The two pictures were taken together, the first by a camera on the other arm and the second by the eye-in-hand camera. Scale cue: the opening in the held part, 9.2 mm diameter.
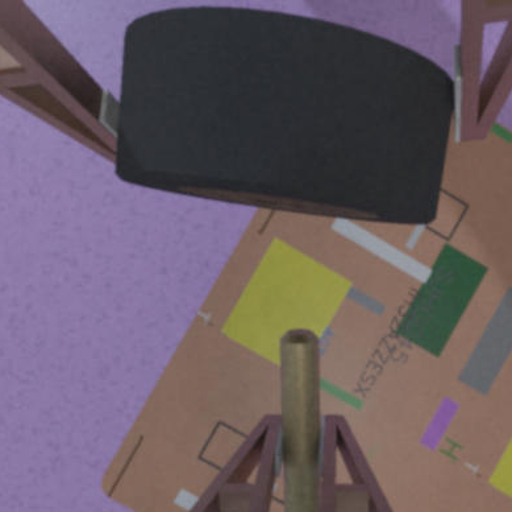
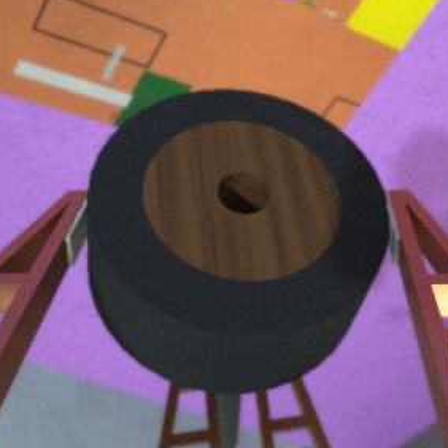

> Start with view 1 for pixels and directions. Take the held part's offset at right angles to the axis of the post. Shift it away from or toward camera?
Away
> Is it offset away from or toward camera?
Toward
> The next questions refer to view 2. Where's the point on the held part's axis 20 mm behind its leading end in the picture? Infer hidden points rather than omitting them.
(243, 195)
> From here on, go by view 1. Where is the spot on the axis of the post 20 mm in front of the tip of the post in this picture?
(297, 231)
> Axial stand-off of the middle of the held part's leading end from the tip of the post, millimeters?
25.3 mm
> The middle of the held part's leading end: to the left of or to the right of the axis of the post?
left
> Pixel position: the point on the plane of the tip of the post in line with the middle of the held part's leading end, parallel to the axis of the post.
(284, 347)
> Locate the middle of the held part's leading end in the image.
(280, 204)
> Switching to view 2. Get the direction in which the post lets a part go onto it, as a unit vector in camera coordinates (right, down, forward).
[-0.06, 0.67, 0.74]
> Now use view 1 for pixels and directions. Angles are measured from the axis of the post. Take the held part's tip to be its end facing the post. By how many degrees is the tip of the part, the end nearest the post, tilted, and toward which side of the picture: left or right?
8.0° to the left
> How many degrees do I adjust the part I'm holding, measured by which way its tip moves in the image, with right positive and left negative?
8.0°
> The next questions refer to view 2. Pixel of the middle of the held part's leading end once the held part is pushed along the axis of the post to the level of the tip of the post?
(226, 314)
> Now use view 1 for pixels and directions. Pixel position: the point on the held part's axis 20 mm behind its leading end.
(294, 81)
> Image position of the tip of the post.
(299, 331)
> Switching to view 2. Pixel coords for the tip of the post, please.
(227, 260)
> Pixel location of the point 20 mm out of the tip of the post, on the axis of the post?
(228, 215)
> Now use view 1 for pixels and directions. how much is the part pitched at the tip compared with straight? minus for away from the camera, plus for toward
+3.7°
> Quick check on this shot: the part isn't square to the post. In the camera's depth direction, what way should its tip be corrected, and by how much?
Away from the camera, 3.7°
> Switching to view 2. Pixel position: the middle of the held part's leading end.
(227, 259)
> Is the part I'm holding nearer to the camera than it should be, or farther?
It's nearer than it should be.
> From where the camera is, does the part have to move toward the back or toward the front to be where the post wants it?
back
